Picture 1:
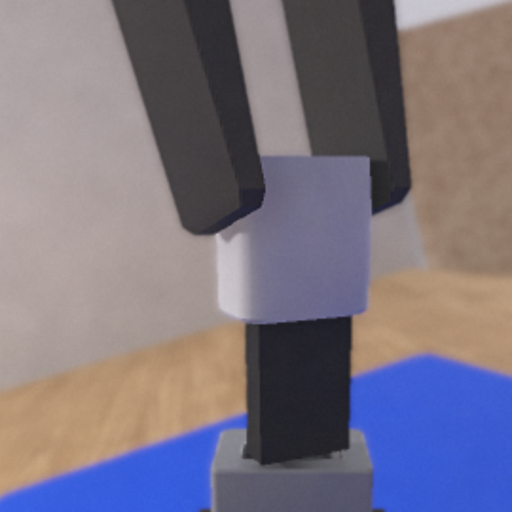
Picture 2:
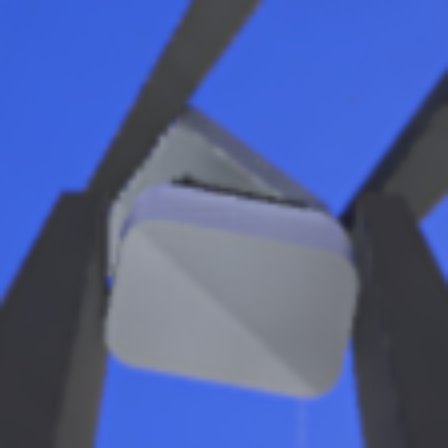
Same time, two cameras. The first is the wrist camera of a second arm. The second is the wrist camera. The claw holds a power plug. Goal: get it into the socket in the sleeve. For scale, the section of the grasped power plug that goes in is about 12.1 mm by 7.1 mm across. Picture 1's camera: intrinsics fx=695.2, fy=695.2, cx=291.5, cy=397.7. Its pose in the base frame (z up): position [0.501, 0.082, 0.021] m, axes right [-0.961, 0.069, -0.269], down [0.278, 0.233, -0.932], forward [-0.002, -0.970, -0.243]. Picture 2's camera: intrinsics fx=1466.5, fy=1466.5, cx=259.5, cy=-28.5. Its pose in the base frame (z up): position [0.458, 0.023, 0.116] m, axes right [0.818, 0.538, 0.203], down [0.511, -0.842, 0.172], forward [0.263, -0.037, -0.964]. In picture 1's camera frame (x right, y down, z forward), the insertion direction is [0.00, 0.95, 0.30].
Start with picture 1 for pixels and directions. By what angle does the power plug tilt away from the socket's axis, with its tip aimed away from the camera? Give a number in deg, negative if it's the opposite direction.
0.0
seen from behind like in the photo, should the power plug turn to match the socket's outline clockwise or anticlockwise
clockwise
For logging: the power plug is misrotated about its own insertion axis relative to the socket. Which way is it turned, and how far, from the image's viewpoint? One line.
counterclockwise 25.9 degrees
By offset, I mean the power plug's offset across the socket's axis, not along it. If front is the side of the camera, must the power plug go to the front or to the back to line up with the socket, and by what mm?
To the back, 2.5 mm.
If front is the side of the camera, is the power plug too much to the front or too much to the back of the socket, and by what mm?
Too much to the front, 2.5 mm.
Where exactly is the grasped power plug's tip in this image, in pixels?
(293, 448)
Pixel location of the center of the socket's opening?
(292, 447)
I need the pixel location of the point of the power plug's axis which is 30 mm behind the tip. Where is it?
(293, 201)
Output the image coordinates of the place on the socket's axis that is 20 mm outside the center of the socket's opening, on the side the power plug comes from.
(292, 294)
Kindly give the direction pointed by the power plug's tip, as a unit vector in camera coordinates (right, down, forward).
[0.00, 0.95, 0.30]
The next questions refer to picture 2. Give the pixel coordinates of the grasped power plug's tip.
(232, 230)
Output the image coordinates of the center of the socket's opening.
(218, 252)
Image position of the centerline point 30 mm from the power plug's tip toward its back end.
(231, 294)
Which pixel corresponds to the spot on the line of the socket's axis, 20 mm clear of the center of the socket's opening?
(214, 295)
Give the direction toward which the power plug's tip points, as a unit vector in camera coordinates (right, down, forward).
[-0.02, 0.03, 1.00]
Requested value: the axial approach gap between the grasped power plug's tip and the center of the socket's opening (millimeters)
0.8 mm
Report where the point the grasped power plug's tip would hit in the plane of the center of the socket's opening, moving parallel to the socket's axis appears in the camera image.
(232, 228)
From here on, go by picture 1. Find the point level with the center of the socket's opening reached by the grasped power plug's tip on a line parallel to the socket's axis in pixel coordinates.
(293, 454)
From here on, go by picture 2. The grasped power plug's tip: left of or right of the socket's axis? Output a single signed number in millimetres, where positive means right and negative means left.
1.3
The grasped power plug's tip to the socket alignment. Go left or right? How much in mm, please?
Left, 1.3 mm
